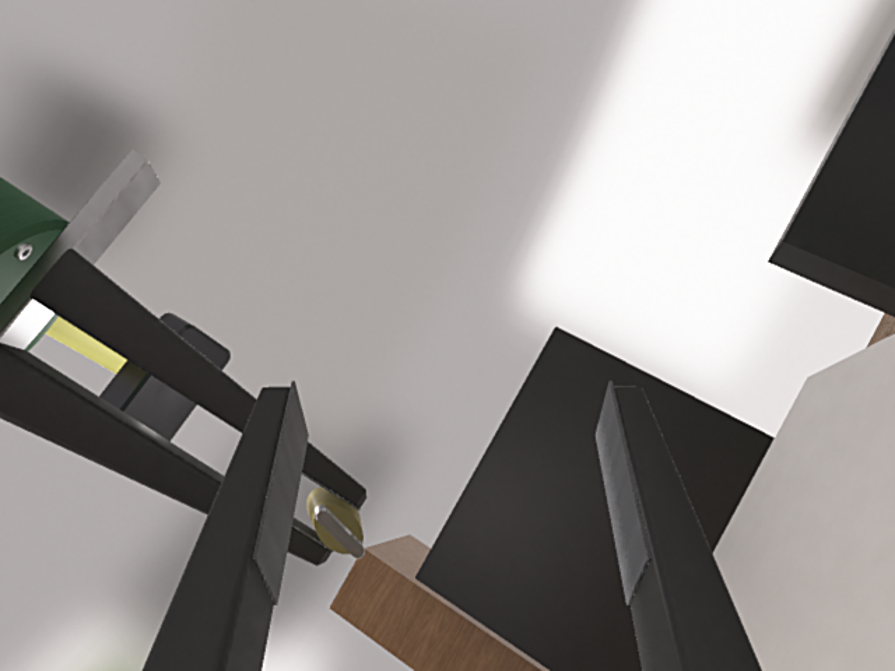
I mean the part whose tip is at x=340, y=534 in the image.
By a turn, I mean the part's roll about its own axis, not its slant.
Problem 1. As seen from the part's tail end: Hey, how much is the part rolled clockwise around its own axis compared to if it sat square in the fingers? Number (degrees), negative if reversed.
-12
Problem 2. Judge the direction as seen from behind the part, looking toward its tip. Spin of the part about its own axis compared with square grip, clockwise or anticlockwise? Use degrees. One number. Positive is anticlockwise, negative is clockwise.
+12
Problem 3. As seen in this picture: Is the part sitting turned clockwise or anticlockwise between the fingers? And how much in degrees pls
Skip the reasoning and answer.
12° clockwise
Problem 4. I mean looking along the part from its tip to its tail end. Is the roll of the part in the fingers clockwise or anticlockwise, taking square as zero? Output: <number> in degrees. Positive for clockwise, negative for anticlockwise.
+12
